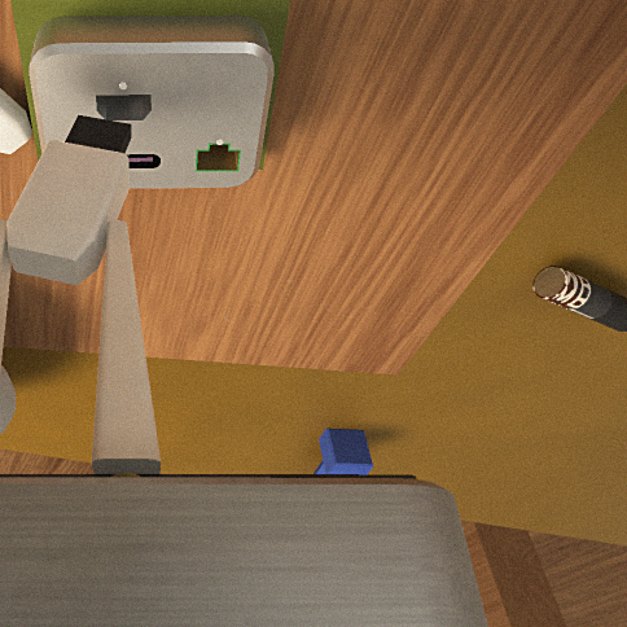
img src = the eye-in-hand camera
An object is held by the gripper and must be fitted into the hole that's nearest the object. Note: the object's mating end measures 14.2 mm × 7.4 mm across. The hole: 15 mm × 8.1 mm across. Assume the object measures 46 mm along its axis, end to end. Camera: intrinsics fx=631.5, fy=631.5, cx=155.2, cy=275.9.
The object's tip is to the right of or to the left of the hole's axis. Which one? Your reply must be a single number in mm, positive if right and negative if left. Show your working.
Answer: Leading end at [105, 129], hole at [124, 108]
Gap along the axis ≈ 10.2 mm
Pushed straight in, it lands at [107, 107]
Its miss has a component of 16.9 px left
Scale that way ≈ 3.67 px/mm
Offset = 16.9 / 3.67 = 4.6 mm
So: -4.6
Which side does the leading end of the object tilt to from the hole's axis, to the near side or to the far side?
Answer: near side
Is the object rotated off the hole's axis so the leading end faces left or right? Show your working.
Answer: Leading end at [105, 129]
30 mm back along its center line: [68, 212]
If it were straight, that would be at [101, 206]
The difference has a component of 33.5 px left
At about 4.32 px/mm, that's 33.5 / 4.32 = 7.8 mm
Its back end leans asin(7.8 / 30) = 15° that way, so its leading end points right
So: right
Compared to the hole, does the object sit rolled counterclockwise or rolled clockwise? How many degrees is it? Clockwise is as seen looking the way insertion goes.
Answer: 1° clockwise
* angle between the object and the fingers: 15°
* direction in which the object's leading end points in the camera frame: [0.25, -0.78, 0.57]
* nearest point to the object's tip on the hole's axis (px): [123, 130]
